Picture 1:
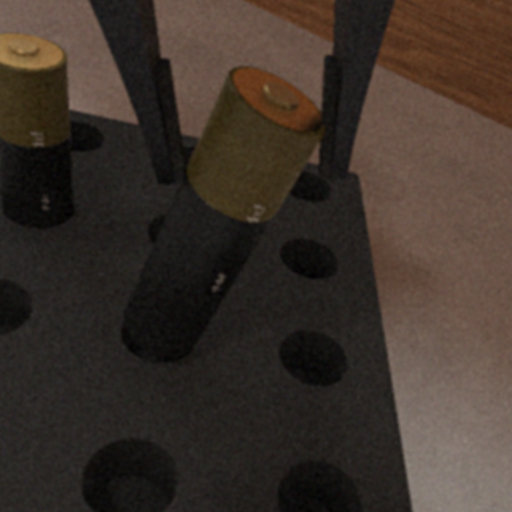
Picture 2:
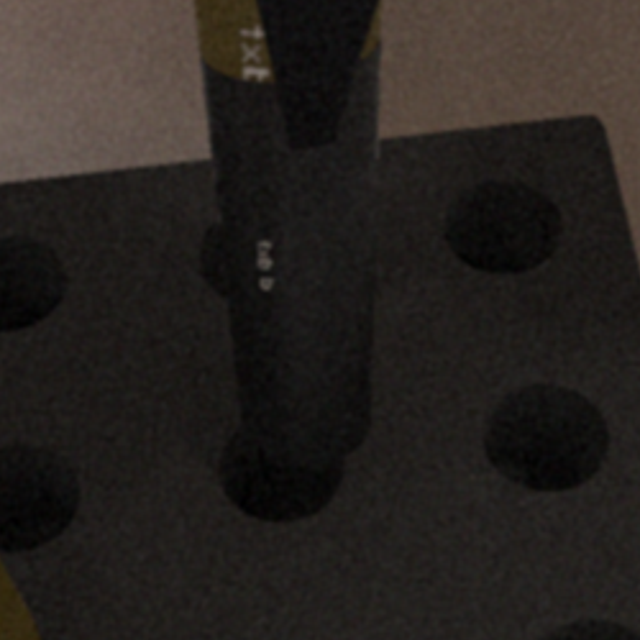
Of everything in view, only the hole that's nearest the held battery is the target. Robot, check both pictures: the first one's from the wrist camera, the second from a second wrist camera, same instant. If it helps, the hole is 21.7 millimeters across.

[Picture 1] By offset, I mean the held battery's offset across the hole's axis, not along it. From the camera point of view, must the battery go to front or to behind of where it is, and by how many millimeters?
To behind, 4.4 mm
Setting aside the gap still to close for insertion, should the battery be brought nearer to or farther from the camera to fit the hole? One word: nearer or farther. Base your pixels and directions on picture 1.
farther
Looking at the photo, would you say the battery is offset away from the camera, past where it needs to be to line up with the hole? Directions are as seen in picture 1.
No
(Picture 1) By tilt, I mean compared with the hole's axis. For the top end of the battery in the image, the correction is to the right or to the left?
left
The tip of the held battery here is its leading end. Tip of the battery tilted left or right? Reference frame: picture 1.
Left
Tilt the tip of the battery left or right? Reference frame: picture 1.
Right
